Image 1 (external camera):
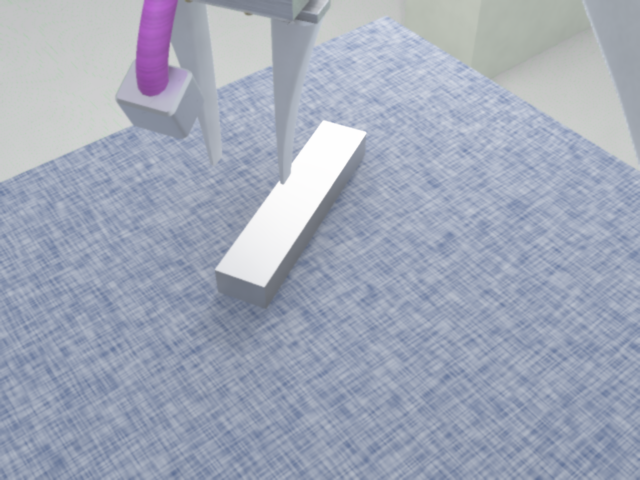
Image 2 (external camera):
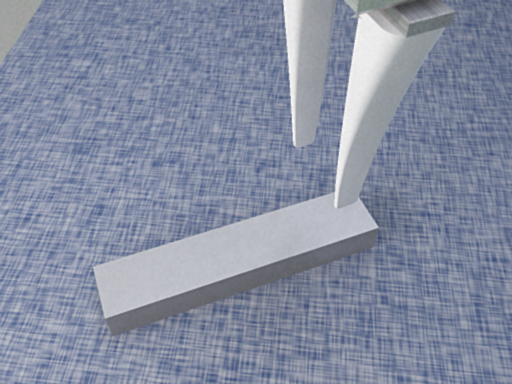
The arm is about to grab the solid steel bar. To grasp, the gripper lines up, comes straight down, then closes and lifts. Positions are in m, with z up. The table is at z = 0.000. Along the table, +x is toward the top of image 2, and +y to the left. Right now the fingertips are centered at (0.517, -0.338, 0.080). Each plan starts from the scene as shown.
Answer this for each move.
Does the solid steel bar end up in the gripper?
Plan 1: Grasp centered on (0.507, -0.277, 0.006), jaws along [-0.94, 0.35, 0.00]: No.
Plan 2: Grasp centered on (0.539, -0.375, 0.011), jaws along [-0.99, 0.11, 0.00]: No.
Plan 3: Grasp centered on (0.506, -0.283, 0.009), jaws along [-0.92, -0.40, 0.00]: Yes.
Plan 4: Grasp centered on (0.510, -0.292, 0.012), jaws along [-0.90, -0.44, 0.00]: Yes.
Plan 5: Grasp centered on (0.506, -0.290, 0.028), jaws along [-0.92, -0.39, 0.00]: No.
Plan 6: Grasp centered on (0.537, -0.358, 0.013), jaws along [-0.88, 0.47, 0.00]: No.
